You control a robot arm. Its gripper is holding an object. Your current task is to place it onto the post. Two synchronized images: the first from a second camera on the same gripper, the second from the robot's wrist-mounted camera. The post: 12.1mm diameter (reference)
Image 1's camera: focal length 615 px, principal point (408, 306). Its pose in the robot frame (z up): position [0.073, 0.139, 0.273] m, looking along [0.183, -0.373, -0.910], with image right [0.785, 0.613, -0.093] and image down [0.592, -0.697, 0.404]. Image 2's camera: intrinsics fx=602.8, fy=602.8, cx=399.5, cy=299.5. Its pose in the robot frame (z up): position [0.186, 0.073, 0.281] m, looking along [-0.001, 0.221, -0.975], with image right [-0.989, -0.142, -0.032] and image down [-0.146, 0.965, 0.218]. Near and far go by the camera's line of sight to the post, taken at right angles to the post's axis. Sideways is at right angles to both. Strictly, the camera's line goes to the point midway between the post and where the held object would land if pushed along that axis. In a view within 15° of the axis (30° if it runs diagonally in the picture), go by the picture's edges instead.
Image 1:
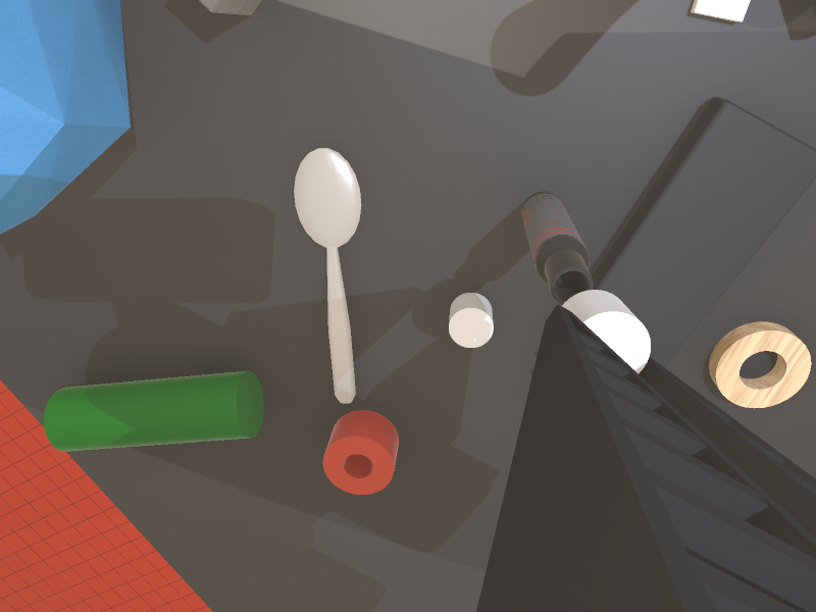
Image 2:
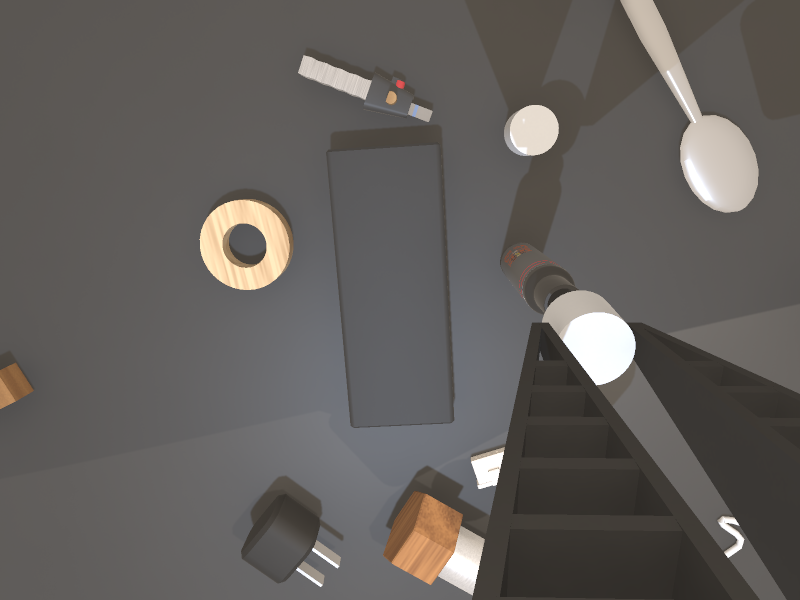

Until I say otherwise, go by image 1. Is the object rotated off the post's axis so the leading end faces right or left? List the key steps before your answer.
Leading end at (591, 324)
10 mm back along its center line: (601, 339)
If it were straight, that would be at (598, 342)
The difference has a component of 4.0 px right
At about 4.37 px/mm, that's 4.0 / 4.37 = 0.9 mm
Its back end leans asin(0.9 / 10) = 5° that way, so its leading end points left
=> Left

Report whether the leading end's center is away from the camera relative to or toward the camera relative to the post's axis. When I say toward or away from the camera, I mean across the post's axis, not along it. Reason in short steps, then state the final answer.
Image 1: leading end at (591, 324), post at (572, 287)
Image 2: leading end at (577, 324), post at (564, 304)
Let g be the gap along the axis, d the offset away from image 1's camera, and s the offset to the right in image 1
s ≈ 1.0 mm
In image 1 it looks 10.5 mm out along the axis: 0.4 g + 0.91 d - 0.01 s = 10.5
In image 2 it looks 5.8 mm out along the axis: 0.32 g - 0.94 d + 0.14 s = 5.8
Solving: g = 22.5 mm, d = 1.6 mm
=> Away

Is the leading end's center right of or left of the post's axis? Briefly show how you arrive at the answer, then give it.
Leading end at (591, 324), post at (572, 287)
Gap along the axis ≈ 22.5 mm
Pushed straight on, it lands at (577, 290)
Its miss has a component of 3.6 px right
Scale that way ≈ 3.62 px/mm
Offset = 3.6 / 3.62 = 1.0 mm
=> Right
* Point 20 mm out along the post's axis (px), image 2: (582, 322)
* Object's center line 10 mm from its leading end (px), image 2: (587, 338)
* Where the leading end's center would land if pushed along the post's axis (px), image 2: (558, 304)

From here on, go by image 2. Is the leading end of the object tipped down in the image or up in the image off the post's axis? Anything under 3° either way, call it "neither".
Up

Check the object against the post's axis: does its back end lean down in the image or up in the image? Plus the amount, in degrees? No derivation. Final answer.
6° down

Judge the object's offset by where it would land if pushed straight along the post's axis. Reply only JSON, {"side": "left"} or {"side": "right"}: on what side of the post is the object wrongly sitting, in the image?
{"side": "left"}

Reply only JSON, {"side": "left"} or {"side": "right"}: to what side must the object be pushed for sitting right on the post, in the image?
{"side": "right"}
